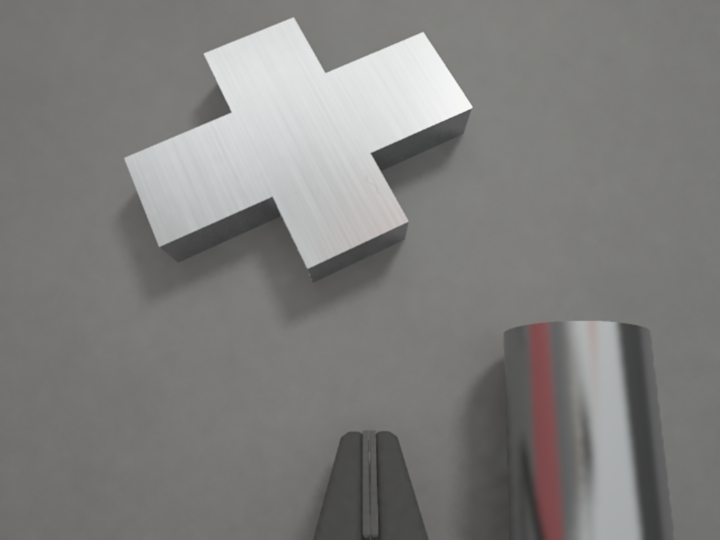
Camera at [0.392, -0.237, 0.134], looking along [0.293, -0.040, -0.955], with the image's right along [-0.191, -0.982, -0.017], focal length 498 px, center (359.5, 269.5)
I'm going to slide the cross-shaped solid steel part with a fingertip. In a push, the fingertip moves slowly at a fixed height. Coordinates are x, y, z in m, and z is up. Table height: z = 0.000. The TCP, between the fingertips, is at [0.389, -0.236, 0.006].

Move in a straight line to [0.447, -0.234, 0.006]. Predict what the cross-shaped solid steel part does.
It slides along with almost no turn.
